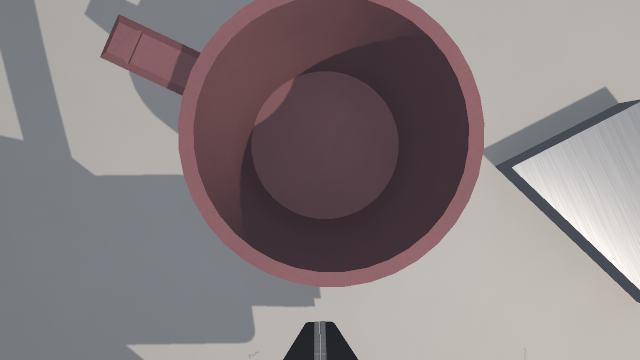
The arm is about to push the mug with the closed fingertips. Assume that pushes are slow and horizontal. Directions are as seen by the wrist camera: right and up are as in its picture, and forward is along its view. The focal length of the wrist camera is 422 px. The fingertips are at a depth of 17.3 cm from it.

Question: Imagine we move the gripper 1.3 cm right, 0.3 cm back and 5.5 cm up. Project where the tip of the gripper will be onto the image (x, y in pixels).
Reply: (351, 192)

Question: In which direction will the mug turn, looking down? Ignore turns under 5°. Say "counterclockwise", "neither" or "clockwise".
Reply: counterclockwise

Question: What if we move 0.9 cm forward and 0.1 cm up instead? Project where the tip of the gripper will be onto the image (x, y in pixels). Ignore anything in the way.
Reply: (319, 317)
